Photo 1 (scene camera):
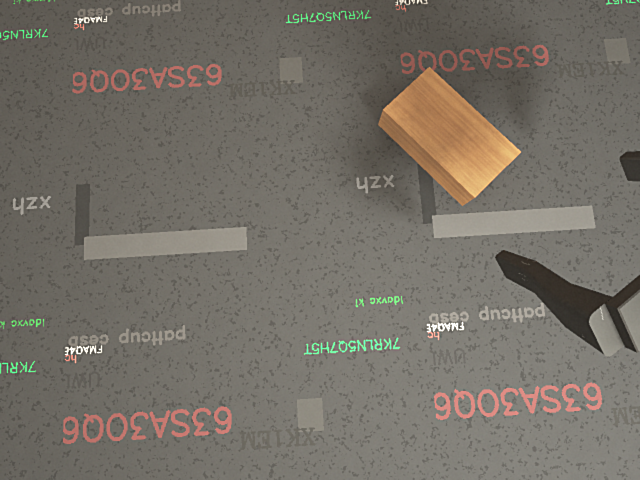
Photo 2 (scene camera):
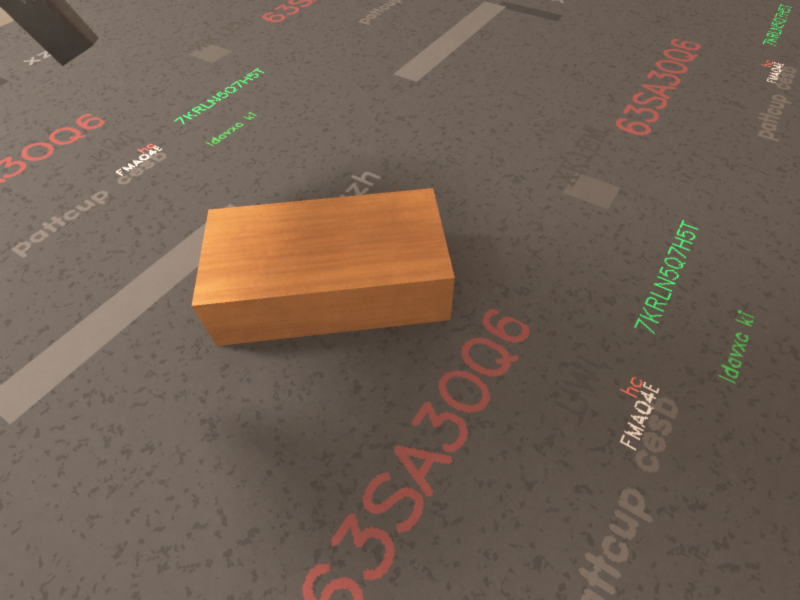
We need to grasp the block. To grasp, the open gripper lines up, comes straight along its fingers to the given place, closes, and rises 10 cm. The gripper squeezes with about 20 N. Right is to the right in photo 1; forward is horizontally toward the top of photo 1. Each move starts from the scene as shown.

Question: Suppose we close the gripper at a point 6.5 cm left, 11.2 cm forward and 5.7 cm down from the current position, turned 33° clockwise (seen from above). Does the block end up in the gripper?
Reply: No

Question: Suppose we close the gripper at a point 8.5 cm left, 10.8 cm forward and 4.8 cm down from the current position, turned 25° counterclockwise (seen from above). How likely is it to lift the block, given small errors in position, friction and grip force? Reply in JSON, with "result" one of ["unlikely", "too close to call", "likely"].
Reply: {"result": "unlikely"}

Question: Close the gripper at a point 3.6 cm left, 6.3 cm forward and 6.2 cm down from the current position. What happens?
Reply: It's held firmly, and lifts cleanly.

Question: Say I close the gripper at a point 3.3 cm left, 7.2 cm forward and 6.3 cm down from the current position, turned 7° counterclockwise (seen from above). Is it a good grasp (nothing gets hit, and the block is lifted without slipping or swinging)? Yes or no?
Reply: Yes

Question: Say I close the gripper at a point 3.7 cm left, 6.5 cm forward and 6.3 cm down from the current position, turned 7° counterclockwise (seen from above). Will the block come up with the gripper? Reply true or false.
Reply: true

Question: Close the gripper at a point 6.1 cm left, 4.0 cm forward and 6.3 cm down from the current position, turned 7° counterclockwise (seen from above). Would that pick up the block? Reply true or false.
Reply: false

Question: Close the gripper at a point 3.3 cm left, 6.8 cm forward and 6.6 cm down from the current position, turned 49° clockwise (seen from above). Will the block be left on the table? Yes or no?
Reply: Yes

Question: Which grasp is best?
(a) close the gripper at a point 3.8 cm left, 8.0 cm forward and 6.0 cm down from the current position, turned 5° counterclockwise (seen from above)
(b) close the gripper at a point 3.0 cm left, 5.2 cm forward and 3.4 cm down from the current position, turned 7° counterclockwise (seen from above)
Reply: (a)

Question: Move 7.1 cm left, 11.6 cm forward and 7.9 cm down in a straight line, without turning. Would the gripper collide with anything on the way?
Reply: Yes.

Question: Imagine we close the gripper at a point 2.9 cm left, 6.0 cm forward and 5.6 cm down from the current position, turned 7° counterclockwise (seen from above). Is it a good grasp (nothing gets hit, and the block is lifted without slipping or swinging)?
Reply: Yes.

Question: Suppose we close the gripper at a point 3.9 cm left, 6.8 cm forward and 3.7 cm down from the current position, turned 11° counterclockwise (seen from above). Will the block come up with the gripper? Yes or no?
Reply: No

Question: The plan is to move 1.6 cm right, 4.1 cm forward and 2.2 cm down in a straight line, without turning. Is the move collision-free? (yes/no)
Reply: yes

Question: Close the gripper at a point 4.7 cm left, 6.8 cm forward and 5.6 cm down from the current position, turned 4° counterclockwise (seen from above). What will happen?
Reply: It's held firmly, and lifts cleanly.
